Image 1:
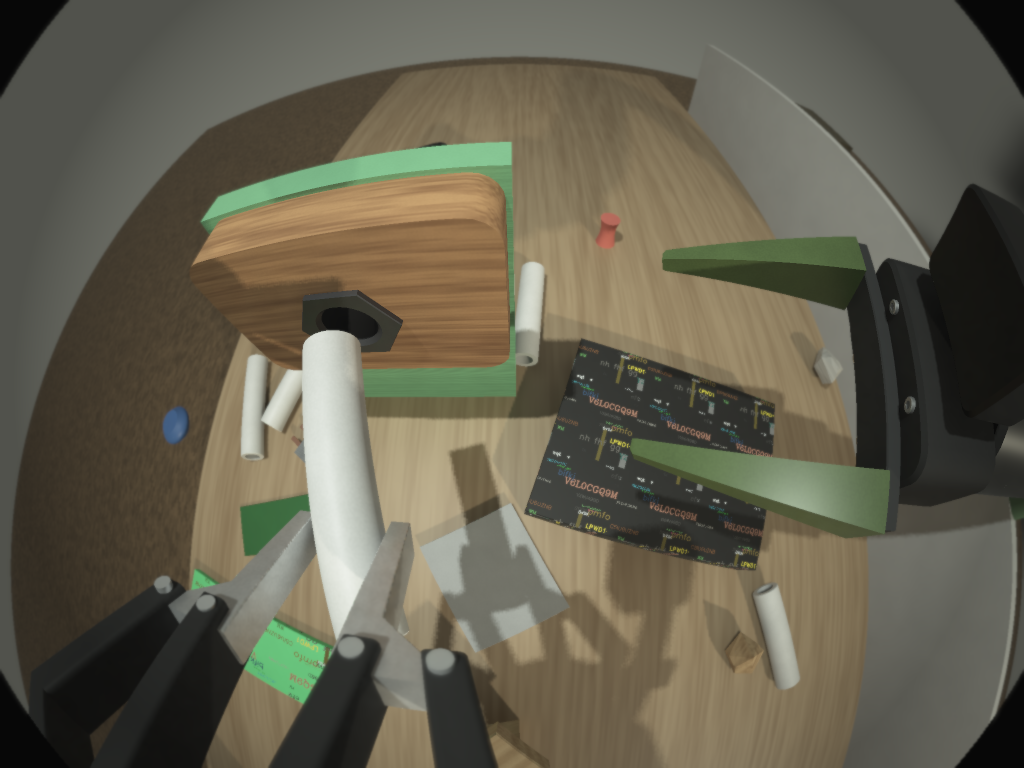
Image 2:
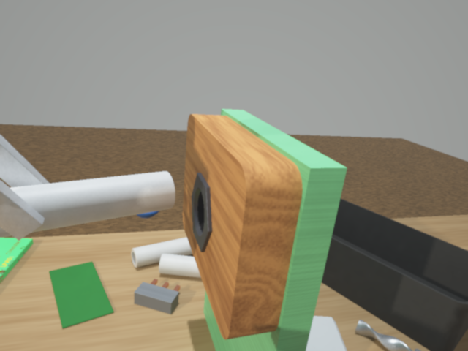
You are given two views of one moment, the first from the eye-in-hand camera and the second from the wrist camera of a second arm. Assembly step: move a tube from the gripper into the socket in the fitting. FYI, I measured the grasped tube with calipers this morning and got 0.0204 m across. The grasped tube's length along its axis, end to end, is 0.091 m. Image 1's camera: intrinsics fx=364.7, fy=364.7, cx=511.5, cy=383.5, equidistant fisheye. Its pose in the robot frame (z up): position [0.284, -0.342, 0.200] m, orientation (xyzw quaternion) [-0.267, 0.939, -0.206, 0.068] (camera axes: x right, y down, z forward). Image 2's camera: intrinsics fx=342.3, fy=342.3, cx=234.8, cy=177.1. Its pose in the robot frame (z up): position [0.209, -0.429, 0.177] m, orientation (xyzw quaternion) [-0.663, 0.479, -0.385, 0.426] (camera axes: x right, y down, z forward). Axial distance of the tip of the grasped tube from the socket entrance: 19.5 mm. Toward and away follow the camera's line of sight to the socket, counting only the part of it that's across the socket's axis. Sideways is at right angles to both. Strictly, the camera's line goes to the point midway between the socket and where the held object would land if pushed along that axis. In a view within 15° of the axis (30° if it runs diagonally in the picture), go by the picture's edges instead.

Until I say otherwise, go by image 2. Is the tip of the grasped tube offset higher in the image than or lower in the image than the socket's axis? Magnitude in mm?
Higher, 12.9 mm

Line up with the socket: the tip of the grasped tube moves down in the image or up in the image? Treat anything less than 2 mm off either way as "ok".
Down

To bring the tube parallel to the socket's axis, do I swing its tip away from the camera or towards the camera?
Towards

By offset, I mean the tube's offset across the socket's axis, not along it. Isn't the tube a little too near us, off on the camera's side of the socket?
Yes

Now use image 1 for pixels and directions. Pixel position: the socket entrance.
(348,328)

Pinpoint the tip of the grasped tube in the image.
(331,348)

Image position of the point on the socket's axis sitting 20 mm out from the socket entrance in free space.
(338,372)

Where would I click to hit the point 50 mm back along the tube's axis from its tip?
(343,495)

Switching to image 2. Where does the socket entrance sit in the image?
(198,211)

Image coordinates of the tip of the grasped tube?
(167,190)

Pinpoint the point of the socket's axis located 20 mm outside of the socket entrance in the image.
(164,213)

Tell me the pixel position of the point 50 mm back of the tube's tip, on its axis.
(65,204)

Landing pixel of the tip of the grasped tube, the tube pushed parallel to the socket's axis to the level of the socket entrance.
(202,189)

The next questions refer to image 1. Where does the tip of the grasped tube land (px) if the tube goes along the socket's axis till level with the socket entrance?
(344,302)

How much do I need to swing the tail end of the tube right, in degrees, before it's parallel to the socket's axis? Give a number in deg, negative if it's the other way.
-13

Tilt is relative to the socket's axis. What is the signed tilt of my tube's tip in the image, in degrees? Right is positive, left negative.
-13°
